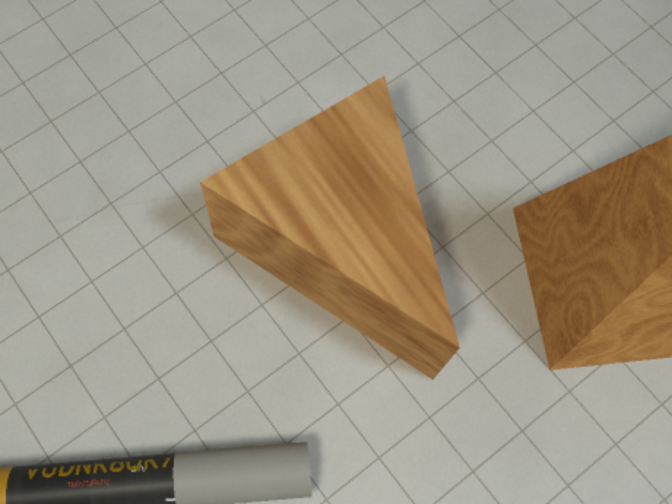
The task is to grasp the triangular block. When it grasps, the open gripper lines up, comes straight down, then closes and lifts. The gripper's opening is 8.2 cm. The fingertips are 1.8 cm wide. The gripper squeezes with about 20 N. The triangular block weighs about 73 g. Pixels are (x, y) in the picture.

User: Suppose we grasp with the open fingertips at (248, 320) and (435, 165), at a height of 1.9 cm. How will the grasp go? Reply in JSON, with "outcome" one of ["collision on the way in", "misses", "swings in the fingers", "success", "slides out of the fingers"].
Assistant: {"outcome": "success"}
